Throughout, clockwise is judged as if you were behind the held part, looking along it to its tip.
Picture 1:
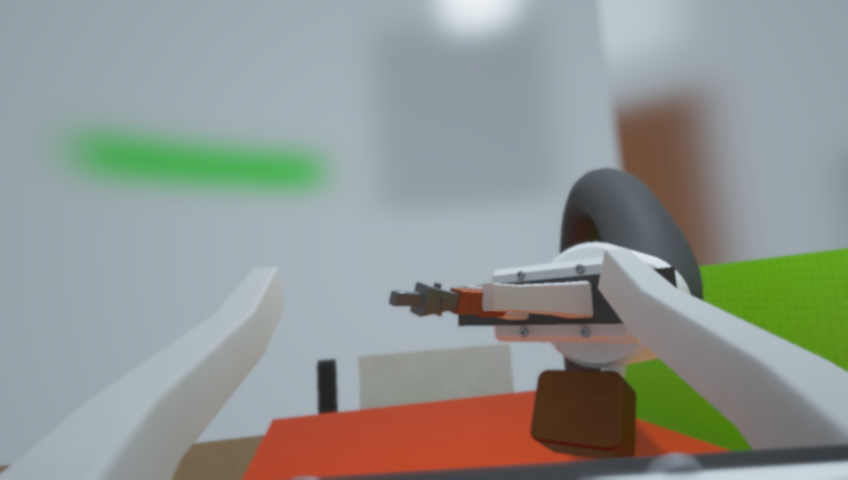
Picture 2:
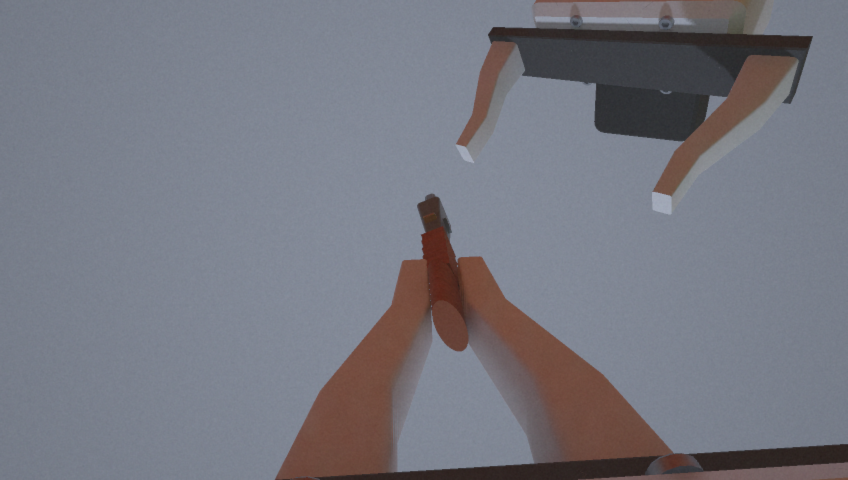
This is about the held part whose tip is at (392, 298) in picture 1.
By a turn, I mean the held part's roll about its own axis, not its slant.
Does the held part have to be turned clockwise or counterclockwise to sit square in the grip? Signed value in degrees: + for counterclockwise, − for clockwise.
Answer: -20
